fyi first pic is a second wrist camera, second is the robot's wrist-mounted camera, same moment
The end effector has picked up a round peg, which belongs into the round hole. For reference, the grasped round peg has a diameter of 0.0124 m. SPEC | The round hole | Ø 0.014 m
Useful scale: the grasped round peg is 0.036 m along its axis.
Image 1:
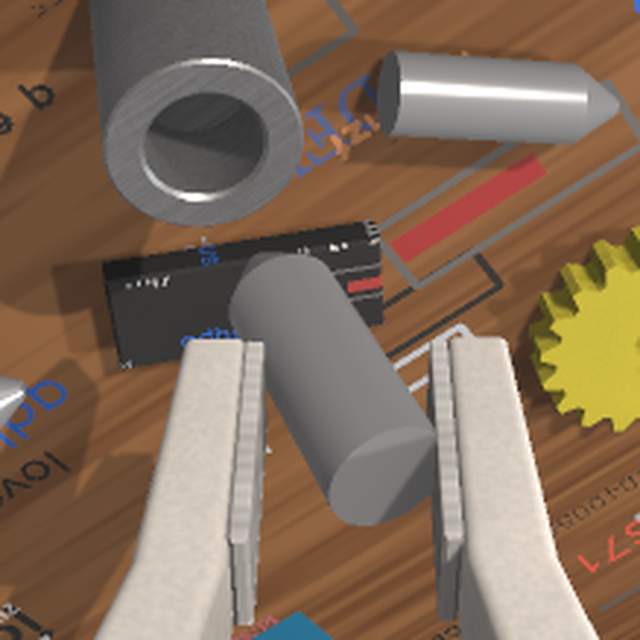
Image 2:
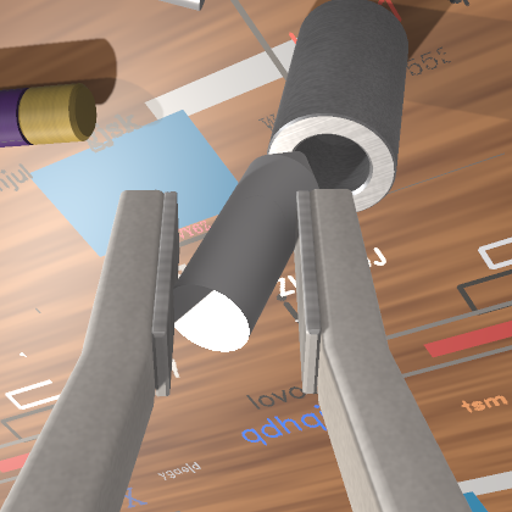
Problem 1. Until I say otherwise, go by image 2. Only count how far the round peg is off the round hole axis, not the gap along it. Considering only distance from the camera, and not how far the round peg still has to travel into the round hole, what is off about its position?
It is too close to the camera
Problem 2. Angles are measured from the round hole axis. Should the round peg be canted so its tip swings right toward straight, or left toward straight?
Left
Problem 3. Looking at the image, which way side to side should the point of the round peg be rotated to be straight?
Left
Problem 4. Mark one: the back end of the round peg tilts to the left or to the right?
left
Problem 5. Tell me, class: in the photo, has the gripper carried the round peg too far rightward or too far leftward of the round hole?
It has carried it too far leftward.
